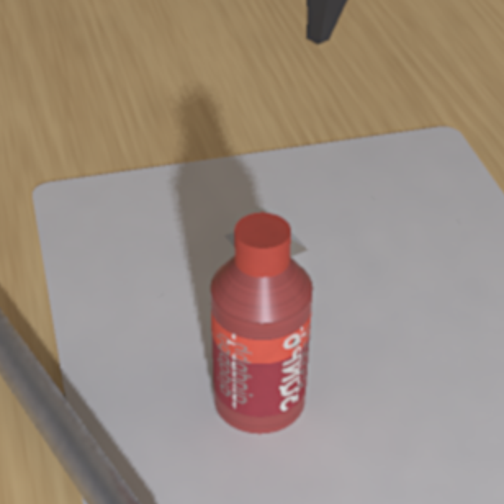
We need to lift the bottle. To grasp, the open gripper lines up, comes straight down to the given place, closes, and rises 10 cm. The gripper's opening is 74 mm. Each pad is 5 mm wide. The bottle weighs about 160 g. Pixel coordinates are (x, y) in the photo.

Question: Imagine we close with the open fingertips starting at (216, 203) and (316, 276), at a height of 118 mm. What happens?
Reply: It's held firmly, and lifts cleanly.
